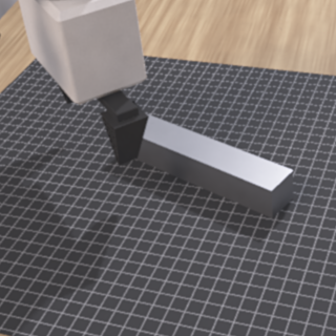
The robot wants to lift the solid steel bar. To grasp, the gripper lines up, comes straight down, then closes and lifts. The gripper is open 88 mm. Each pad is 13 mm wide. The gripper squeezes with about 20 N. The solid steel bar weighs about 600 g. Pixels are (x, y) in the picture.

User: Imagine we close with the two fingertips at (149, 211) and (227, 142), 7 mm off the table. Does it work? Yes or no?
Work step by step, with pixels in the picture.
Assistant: Way in: clear.
The fingers overlap it by 16 mm from their tips.
Width at the pads: 24 mm
Once gripped, the pads press on it head-on.
Weight: about 600 g
Center of mass: (201, 161), 1 mm horizontally from the middle of where it's gripped
The pads can hold that.
Answer: Yes
